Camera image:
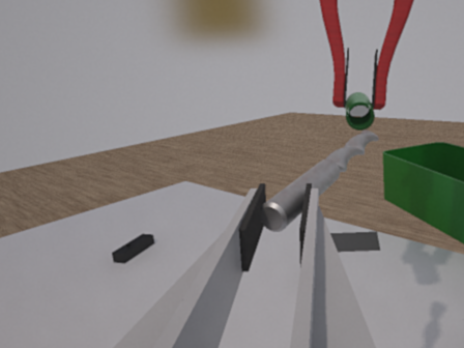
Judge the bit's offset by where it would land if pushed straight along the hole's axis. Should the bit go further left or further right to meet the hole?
left
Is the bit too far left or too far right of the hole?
right
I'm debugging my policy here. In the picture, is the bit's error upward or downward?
Downward
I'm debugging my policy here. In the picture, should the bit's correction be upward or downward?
Upward
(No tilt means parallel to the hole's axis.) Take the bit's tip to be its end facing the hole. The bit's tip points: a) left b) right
b
